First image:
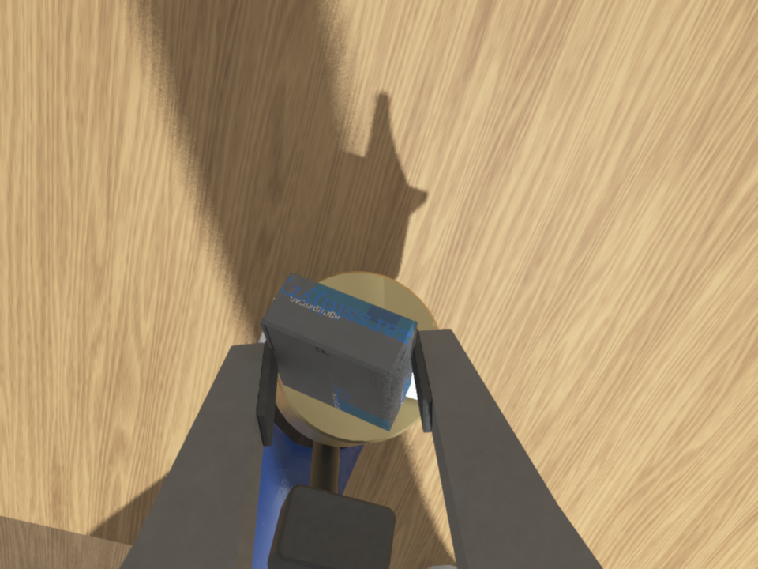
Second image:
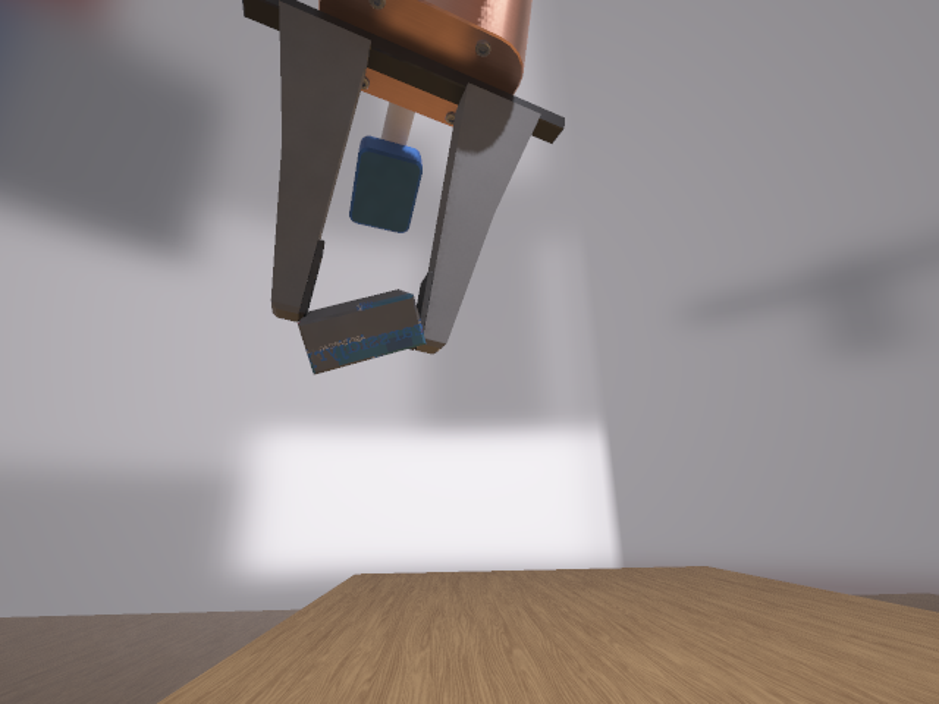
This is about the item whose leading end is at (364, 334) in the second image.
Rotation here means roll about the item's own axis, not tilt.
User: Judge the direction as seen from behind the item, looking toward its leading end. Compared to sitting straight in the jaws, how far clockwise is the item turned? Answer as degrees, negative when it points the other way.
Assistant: 29
